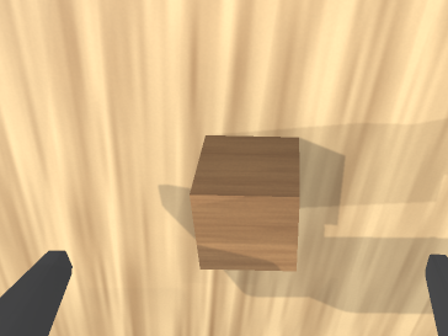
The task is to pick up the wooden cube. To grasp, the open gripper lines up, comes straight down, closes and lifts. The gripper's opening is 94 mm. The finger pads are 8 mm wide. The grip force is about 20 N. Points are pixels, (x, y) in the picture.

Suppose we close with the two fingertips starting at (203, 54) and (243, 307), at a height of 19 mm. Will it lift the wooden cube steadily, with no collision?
Yes
